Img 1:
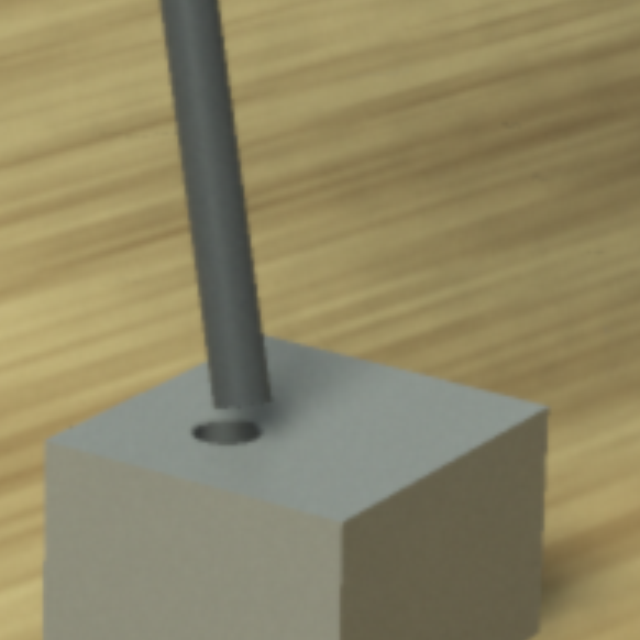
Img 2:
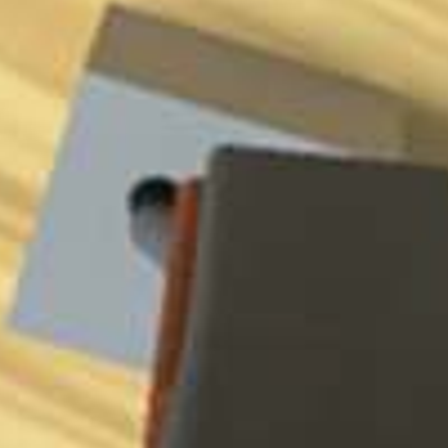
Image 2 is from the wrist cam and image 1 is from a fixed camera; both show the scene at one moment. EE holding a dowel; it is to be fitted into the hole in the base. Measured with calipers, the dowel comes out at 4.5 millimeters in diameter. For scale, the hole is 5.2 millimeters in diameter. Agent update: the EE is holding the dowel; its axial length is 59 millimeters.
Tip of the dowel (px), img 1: (243, 406)
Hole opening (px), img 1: (226, 431)
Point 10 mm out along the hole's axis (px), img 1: (228, 308)
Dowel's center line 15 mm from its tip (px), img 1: (217, 211)
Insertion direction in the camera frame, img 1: [-0.03, 0.95, 0.32]
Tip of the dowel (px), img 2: (154, 228)
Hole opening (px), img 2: (157, 203)
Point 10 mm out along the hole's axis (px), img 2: (147, 253)
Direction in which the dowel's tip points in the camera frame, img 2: [-0.28, 0.03, 0.96]
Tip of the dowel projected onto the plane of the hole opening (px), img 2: (156, 217)
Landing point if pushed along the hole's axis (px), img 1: (242, 434)
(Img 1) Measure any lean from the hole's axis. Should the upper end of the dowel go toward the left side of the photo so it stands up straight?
No
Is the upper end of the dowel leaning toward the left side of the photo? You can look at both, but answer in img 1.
Yes
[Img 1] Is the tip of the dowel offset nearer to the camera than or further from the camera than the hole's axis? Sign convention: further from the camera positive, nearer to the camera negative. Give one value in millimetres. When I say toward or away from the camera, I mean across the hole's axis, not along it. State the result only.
0
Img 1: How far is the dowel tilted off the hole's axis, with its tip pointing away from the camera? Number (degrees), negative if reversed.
-21
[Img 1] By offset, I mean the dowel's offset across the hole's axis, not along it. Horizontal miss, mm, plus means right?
1 mm
